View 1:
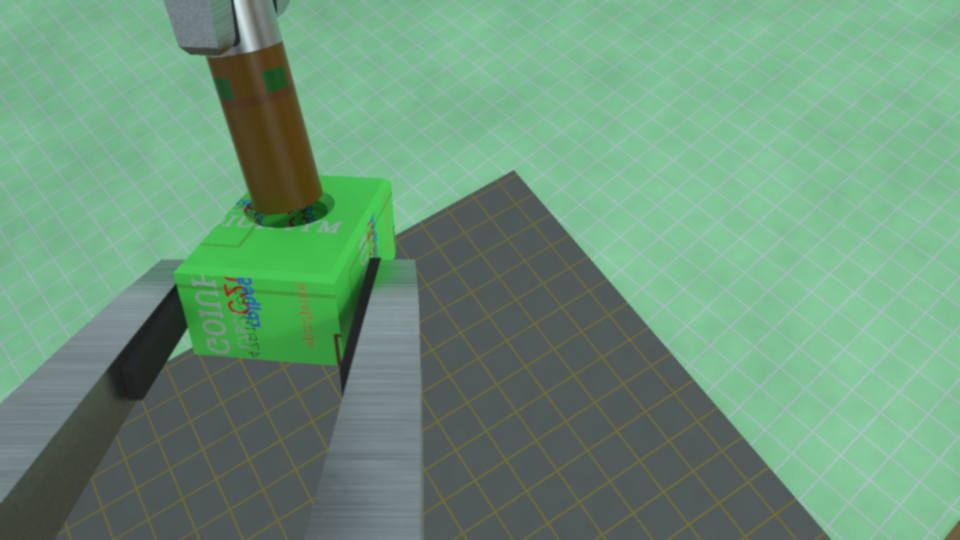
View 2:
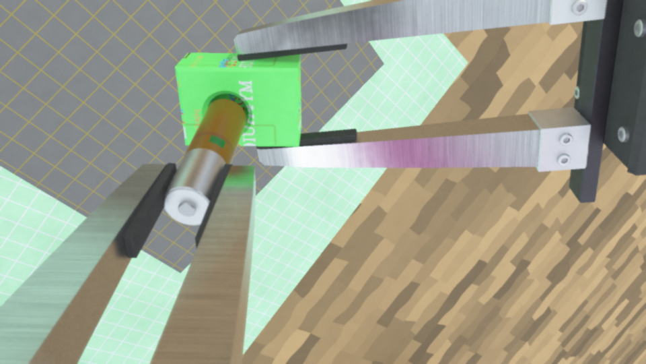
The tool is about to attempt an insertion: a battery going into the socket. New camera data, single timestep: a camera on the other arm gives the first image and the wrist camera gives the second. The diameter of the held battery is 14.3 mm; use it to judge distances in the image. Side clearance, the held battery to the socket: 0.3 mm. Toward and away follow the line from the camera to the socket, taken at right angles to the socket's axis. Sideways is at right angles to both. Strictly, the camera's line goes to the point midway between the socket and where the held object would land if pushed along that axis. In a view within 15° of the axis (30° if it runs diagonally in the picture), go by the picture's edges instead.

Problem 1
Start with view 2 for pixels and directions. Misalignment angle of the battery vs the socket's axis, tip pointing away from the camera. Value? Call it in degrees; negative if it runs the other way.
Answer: -9
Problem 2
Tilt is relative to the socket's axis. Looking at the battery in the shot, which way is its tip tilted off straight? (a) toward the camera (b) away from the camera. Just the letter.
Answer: a
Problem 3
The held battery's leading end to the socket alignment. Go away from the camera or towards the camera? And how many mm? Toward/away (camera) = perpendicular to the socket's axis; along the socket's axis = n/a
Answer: 0.0 mm
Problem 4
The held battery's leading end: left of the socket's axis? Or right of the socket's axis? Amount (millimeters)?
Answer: 0.0 mm
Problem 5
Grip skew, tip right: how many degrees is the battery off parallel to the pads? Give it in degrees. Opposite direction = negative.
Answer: 3
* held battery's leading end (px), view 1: (289, 201)
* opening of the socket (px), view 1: (289, 206)
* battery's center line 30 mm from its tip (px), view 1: (245, 52)
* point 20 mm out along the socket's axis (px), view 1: (275, 112)
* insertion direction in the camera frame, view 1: [0.01, 0.85, 0.53]
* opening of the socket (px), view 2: (227, 114)
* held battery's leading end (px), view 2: (226, 116)
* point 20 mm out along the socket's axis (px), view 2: (216, 137)
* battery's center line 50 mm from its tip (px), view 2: (187, 207)
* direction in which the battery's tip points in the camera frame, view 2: [0.07, -0.61, 0.79]
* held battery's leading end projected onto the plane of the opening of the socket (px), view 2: (227, 115)
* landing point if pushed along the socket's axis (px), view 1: (289, 206)
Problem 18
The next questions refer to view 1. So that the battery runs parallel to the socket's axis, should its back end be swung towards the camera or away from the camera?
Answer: towards
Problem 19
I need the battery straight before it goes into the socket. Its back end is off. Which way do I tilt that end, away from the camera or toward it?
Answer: Toward the camera.
